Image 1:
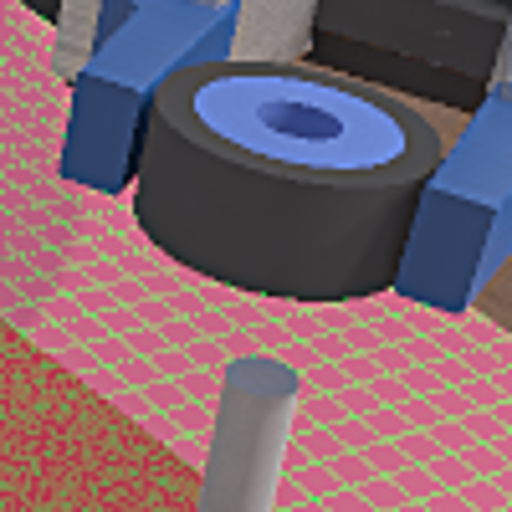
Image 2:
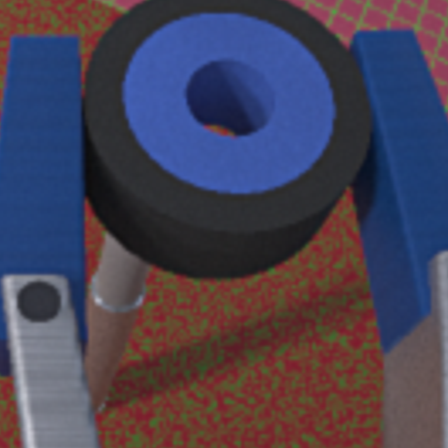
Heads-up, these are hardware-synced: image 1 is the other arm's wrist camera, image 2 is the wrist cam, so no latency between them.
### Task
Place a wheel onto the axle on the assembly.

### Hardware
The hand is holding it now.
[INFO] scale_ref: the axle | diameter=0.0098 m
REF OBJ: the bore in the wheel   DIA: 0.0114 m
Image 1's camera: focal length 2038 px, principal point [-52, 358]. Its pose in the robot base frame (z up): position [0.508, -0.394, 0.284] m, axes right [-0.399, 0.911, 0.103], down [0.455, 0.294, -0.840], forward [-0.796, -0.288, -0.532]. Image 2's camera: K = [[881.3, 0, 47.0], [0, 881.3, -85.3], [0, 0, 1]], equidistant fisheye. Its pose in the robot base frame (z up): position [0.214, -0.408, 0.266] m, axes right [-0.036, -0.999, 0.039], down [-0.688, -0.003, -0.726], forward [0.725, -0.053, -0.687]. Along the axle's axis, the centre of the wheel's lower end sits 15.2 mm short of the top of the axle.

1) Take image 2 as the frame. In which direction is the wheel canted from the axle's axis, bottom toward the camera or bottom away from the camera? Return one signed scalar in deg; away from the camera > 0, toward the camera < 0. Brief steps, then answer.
If it were straight, the wheel would be seen about 33° from end-on
It's seen about 30° from end-on
Its top leans 33 - 30 = 3° toward the camera, so its bottom points away from the camera
Answer: 3

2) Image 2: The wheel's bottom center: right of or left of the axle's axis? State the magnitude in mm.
right, 7.8 mm

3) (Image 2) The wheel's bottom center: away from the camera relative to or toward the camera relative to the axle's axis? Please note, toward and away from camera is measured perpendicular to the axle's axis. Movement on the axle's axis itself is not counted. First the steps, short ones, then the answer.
Image 2: bottom at [209, 159], axle at [154, 158]
Image 1: bottom at [271, 233], axle at [263, 376]
Let g be the gap along the axis, d the offset away from image 2's camera, and s the offset to the right in image 2
s ≈ 7.8 mm
In image 2 it looks 1.7 mm out along the axis: 0.53 g + 0.85 d - 0.04 s = 1.7
In image 1 it looks 18.2 mm out along the axis: 0.86 g - 0.44 d + 0.27 s = 18.2
Solving: g = 15.1 mm, d = -7.1 mm
Answer: toward
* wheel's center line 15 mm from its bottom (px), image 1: [297, 128]
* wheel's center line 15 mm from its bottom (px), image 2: [229, 102]
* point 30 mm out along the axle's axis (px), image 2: [184, 41]
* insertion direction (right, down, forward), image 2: [-0.04, 0.73, 0.69]
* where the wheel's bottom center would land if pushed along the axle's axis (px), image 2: [190, 210]
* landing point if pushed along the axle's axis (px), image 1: [249, 333]
